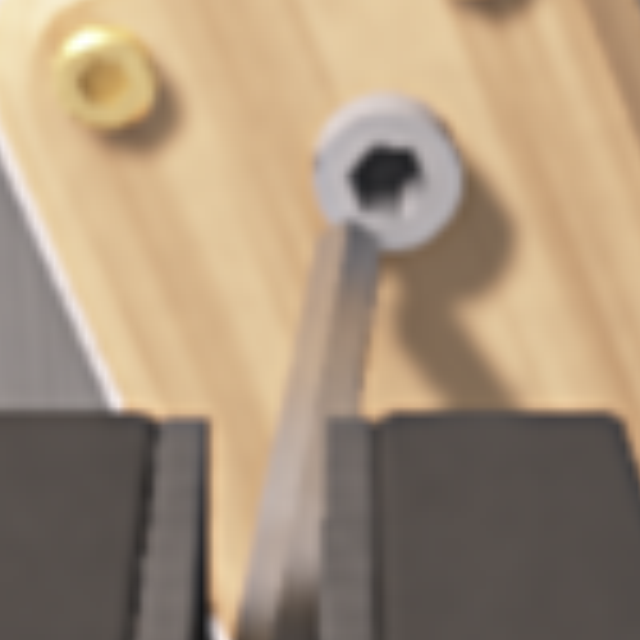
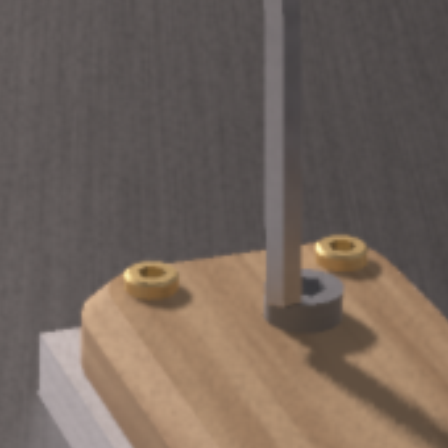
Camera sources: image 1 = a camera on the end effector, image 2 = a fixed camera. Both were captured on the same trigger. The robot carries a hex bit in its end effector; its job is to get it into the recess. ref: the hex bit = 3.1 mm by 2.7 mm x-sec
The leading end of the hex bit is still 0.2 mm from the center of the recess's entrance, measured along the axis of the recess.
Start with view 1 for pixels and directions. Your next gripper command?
Swing the hex bit's tail end 3° to the right and 3° further from the camera, pivoting on its tip. Roll it 22° anticlockwise, as seen from its tail end. Move the hex bit 1.5 mm to the right and 3.0 mm nearer to the camera. Then guide it straight in.
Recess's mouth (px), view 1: (387, 181)
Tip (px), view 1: (349, 251)
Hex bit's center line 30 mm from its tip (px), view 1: (300, 518)
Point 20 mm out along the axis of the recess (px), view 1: (388, 362)
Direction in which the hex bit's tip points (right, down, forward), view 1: [0.06, -0.25, 0.97]
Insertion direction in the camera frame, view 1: [0.01, -0.30, 0.95]
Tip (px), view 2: (283, 300)
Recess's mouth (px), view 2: (304, 286)
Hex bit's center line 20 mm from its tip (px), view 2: (282, 43)
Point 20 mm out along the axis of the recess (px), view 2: (316, 37)
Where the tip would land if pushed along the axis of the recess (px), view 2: (283, 303)
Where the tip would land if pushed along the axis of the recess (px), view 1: (349, 249)
